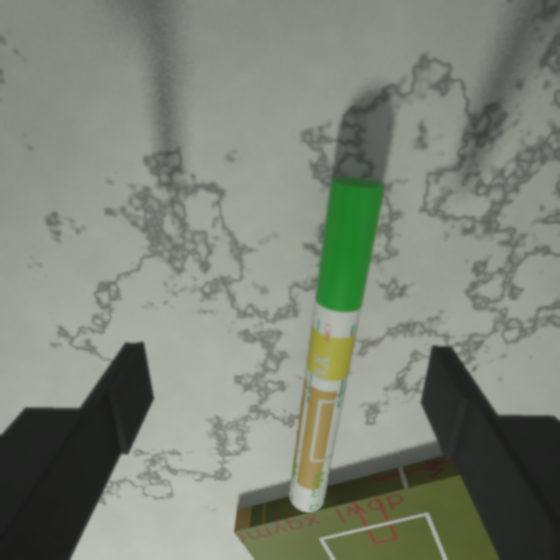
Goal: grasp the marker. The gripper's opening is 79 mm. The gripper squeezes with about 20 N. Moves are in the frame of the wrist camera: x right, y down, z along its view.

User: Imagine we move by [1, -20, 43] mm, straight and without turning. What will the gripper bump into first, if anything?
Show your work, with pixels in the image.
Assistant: Path of the gripper's tip: [286, 372] to [287, 297]
Height above the table: 35 mm to -11 mm
After 37 mm, a finger hits the table at [400, 287].
Answer: The table
